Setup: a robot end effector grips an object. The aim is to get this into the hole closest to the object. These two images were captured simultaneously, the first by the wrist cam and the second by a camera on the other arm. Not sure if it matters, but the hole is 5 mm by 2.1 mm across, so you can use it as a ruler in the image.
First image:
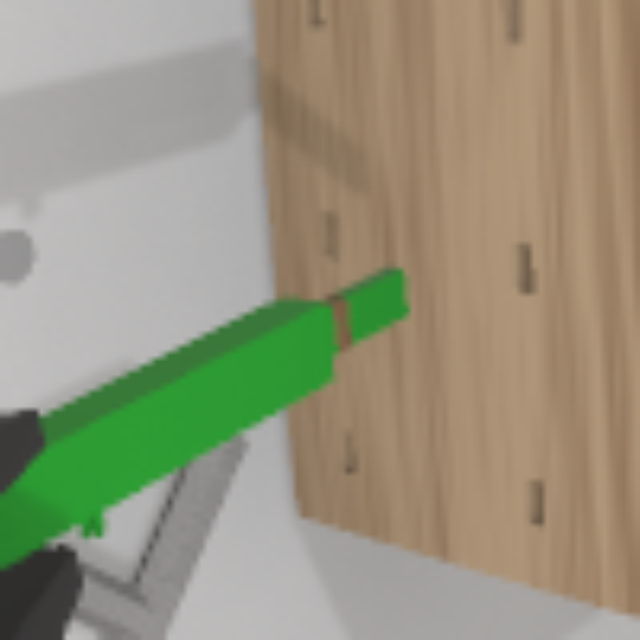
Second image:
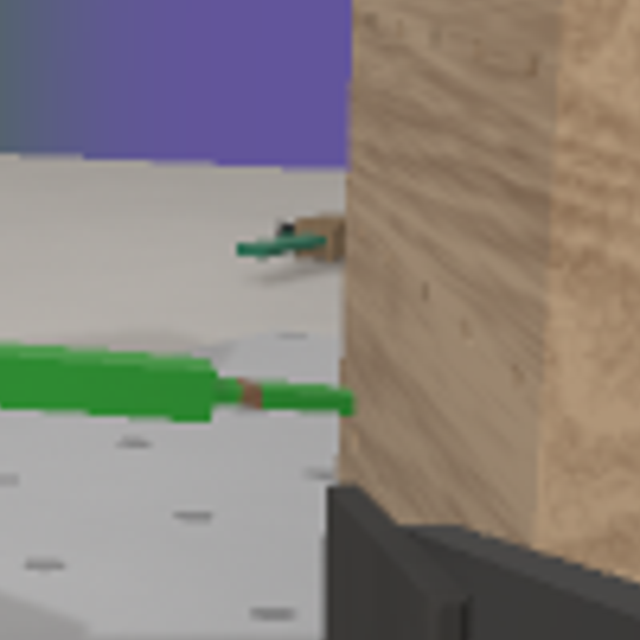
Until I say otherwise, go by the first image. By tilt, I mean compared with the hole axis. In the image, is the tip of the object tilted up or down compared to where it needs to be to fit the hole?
up
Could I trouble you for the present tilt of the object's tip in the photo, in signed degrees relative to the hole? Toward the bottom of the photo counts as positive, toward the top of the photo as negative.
-5°
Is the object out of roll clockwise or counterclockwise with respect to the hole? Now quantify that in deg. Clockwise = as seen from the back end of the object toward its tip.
Unclear from this view: somewhere between 9° clockwise and 23° counterclockwise. I'd look again from closer, or from another side.
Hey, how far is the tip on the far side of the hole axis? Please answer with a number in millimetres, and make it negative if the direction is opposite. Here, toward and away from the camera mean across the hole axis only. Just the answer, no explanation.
6.4
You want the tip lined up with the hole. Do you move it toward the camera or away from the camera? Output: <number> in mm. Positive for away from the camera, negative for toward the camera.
-6.4
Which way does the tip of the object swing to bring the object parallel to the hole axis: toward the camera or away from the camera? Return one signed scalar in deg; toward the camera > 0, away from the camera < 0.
3
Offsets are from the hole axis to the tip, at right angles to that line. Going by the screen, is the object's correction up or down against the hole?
The correction is down on the screen.
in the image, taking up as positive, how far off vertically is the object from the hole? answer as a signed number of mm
+2.5 mm
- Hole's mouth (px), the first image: (524, 268)
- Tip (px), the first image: (399, 290)
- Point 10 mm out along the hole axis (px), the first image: (458, 294)
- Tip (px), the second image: (350, 400)
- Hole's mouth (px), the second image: (466, 331)
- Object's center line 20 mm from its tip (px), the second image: (143, 385)
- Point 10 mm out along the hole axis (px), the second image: (360, 330)
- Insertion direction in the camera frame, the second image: [1.00, 0.01, -0.04]
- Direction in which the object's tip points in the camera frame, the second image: [1.00, 0.07, 0.03]
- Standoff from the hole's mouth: 10.8 mm
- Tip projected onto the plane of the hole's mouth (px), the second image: (463, 402)
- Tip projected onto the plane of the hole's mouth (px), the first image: (470, 263)
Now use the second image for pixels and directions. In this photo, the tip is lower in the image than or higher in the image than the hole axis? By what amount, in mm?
6.8 mm lower
